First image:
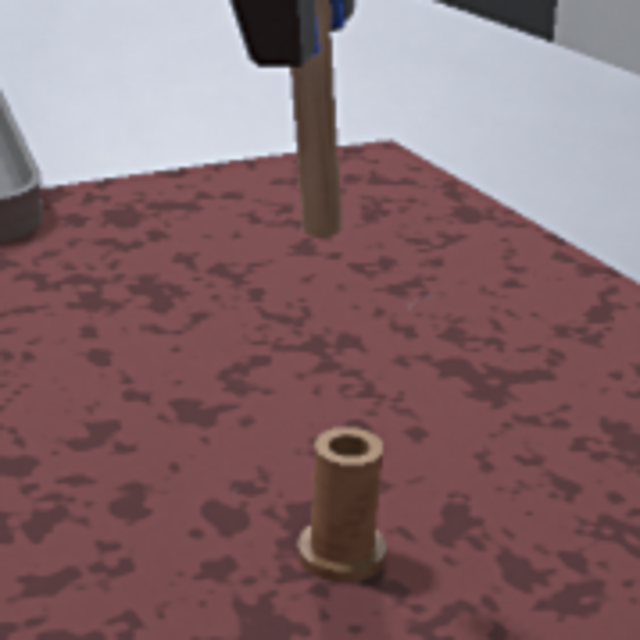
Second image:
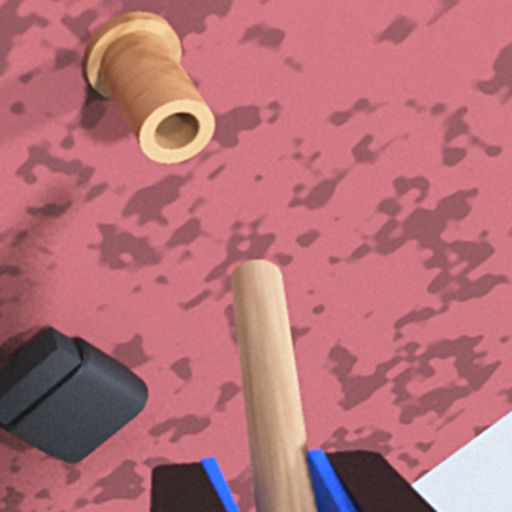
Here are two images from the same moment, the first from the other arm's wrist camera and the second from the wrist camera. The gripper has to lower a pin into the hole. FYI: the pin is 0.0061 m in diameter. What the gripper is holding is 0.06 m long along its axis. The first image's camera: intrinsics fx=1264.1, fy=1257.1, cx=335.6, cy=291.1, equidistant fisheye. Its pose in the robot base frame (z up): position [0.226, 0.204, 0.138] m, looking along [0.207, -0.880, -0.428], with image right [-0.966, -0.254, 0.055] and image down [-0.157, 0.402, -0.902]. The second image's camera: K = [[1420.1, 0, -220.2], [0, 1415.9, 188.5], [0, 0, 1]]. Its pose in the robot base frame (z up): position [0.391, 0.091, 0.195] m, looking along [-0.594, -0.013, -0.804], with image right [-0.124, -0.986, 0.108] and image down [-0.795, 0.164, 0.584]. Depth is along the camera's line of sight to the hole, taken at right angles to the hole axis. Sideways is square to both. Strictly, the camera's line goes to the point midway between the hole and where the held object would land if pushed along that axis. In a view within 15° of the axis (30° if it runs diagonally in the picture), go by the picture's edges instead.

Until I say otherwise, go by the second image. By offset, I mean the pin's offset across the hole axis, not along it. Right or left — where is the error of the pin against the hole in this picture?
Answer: Left

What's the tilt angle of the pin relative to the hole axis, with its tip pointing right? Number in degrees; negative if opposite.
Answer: +14

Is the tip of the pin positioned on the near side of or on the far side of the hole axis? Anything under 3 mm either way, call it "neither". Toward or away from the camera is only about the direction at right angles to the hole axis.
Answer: near side
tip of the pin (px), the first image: [322, 229]
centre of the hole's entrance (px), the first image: [349, 445]
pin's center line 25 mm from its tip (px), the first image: [313, 91]
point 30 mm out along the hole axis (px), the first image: [360, 285]
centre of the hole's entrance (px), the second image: [177, 131]
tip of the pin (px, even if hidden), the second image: [255, 275]
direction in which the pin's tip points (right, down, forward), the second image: [0.18, -0.58, 0.79]
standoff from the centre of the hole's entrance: 4.02 cm
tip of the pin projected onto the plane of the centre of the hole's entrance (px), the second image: [154, 104]
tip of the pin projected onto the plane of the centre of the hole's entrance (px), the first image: [310, 450]
